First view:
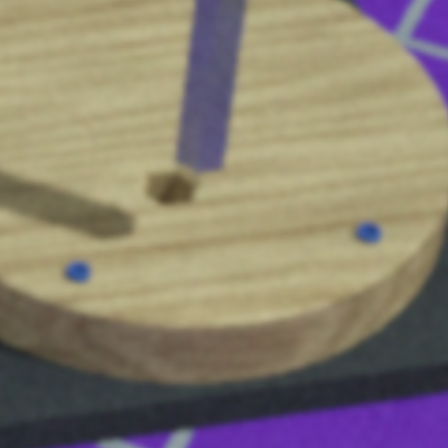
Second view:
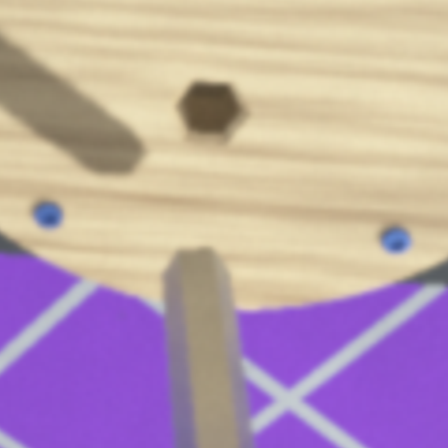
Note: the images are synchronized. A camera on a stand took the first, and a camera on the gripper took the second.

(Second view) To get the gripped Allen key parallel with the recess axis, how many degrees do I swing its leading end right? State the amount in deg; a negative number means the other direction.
2.9
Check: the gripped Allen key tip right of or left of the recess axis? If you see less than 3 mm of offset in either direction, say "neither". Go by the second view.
neither
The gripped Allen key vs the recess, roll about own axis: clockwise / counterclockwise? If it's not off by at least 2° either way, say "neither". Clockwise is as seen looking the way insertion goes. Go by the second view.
Counterclockwise
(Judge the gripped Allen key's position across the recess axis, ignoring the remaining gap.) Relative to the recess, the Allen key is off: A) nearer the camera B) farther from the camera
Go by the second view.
B
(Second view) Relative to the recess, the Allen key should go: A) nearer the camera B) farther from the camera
A
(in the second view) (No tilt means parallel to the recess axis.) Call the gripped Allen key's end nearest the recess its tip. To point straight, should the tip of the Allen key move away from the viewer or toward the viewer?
toward
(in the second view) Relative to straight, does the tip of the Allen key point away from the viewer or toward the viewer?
away
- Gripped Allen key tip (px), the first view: (200, 160)
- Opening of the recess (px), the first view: (168, 184)
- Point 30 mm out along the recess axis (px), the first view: (184, 51)
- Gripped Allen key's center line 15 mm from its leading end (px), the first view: (210, 85)
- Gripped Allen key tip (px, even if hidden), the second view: (195, 270)
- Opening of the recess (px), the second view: (208, 111)
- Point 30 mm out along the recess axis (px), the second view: (211, 235)
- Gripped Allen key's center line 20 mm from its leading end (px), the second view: (204, 354)
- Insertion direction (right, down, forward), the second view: [0.04, -0.62, 0.78]
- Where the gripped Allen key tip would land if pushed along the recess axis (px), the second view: (194, 196)
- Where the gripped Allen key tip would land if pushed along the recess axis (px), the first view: (189, 239)
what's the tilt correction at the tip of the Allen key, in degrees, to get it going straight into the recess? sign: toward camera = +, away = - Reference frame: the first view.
-5.4°
